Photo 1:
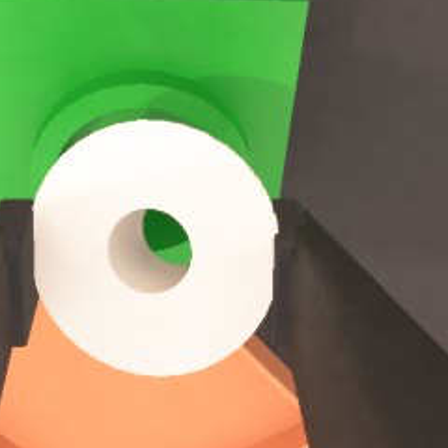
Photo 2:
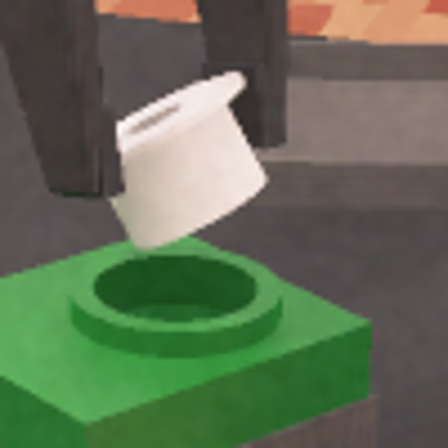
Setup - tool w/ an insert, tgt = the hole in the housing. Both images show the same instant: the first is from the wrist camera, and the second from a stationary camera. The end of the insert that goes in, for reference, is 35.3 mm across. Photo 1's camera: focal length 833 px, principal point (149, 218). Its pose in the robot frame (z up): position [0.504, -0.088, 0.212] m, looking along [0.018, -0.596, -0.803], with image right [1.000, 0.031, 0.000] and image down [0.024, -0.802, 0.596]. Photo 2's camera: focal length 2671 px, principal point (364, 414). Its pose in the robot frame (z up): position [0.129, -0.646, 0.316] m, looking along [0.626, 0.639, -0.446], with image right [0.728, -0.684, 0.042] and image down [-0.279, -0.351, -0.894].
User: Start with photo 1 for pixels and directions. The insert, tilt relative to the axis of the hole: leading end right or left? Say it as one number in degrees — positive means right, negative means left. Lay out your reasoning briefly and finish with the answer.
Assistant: Leading end at (178, 227)
20 mm back along its center line: (155, 246)
If it were straight, that would be at (181, 290)
The difference has a component of 25.6 px left
At about 5.26 px/mm, that's 25.6 / 5.26 = 4.9 mm
Its rear end leans asin(4.9 / 20) = 14° that way, so its leading end points right
Answer: 14
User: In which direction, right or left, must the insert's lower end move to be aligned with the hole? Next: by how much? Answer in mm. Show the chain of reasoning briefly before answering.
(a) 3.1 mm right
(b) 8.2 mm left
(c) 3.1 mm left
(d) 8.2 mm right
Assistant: Leading end at (178, 227), hole at (140, 184)
Gap along the axis ≈ 17.1 mm
Pushed straight in, it lands at (176, 182)
Its miss has a component of 36.1 px right
Scale that way ≈ 4.39 px/mm
Offset = 36.1 / 4.39 = 8.2 mm
Answer: b
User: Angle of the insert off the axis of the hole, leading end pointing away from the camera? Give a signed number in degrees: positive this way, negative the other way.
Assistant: 27
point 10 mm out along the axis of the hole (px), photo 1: (140, 210)
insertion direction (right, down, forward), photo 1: [0.00, -0.60, 0.80]
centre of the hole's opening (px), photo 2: (175, 287)
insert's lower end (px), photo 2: (200, 212)
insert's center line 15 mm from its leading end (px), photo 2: (171, 157)
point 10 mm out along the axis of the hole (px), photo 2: (176, 249)
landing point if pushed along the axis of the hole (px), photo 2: (199, 277)
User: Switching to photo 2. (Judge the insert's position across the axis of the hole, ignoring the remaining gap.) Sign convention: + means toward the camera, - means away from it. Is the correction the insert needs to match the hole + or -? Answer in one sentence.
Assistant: The correction is +.
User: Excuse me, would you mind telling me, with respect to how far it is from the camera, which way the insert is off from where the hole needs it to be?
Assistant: Too far from the camera
